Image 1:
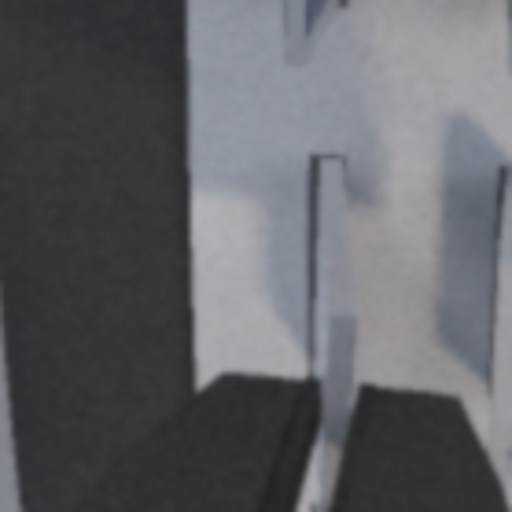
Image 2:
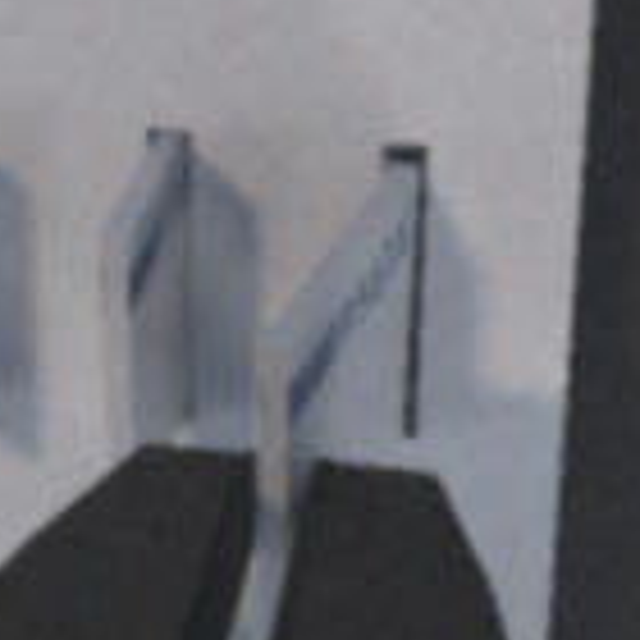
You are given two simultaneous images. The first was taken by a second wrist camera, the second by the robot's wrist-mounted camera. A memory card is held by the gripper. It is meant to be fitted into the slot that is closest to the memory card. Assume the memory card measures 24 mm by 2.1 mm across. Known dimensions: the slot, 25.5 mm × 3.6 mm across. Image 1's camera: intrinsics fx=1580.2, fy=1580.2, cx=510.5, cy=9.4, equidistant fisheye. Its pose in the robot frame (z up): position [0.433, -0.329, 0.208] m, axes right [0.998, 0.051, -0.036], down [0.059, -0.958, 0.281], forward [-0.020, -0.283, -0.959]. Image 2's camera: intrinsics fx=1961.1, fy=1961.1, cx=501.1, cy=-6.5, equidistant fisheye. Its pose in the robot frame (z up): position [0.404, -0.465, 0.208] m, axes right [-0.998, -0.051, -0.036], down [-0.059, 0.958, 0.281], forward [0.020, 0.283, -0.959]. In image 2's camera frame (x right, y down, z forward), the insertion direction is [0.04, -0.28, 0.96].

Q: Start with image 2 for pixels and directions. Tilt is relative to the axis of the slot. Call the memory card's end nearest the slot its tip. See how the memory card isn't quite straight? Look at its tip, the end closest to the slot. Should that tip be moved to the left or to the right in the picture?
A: Left
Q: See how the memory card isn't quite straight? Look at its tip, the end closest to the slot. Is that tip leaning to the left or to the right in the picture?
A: Right
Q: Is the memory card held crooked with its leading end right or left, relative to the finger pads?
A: right
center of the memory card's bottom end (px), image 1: (327, 270)
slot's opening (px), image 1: (326, 274)
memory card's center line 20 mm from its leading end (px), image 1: (333, 371)
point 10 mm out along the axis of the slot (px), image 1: (310, 321)
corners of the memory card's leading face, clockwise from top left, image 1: (320, 156), (342, 157), (334, 376), (313, 375)
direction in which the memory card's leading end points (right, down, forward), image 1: [-0.13, -0.29, 0.95]
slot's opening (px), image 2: (399, 295)
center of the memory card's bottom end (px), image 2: (397, 305)
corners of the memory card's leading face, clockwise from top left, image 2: (392, 161), (419, 165), (401, 440), (376, 435)
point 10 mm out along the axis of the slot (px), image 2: (388, 353)
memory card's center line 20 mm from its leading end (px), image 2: (324, 423)
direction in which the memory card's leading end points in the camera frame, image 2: [0.20, -0.27, 0.94]
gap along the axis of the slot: 0.3 mm
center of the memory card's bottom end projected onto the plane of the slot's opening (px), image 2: (397, 303)
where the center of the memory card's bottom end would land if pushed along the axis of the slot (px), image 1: (327, 268)
